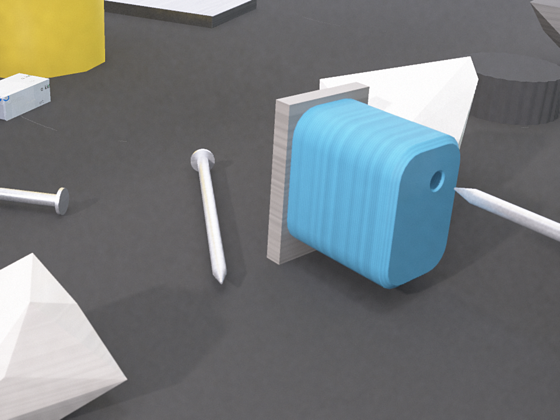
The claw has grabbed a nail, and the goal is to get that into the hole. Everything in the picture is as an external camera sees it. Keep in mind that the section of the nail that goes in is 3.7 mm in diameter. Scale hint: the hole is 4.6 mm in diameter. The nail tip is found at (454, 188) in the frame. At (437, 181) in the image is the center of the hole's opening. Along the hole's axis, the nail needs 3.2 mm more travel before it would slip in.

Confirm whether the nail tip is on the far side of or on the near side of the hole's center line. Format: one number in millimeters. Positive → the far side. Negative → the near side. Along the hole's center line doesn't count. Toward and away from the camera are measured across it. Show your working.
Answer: Leading end at (454, 188), hole at (437, 181)
Gap along the axis ≈ 3.2 mm
Pushed straight in, it lands at (444, 184)
Its miss has a component of 7.5 px to the far side
Scale that way ≈ 2.19 px/mm
Offset = 7.5 / 2.19 = 3.4 mm
Final answer: 3.4
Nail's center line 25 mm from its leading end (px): (545, 226)
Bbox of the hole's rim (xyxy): [431, 172, 443, 189]
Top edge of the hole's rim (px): (441, 172)
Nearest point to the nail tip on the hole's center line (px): (447, 185)
